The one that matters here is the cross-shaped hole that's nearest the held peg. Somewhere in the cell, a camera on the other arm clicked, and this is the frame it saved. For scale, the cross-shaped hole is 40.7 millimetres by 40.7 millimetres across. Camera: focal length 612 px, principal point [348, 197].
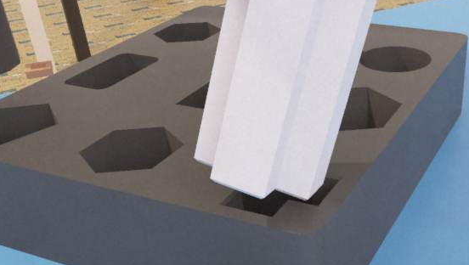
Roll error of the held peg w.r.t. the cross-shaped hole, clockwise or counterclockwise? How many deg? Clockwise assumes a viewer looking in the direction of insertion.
Counterclockwise, 8 deg
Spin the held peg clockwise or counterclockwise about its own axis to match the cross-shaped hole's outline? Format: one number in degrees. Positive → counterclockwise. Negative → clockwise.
-8
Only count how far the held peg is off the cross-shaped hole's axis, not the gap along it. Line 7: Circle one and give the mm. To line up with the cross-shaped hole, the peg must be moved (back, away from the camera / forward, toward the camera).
Back, away from the camera, 8.0 mm
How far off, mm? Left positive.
5.6 mm
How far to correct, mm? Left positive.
-5.6 mm
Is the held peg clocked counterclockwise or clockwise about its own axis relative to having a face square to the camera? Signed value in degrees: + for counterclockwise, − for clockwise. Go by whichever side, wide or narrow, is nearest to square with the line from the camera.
-16
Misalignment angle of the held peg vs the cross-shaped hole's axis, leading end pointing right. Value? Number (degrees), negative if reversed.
-19
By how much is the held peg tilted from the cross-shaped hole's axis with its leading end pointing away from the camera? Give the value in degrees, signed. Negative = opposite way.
-9
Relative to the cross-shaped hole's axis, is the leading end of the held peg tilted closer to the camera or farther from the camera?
Closer
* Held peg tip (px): [259, 174]
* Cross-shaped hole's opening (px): [276, 179]
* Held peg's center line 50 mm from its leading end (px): [296, 28]
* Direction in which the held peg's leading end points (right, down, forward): [-0.28, 0.89, 0.35]
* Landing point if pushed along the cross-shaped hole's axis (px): [261, 192]
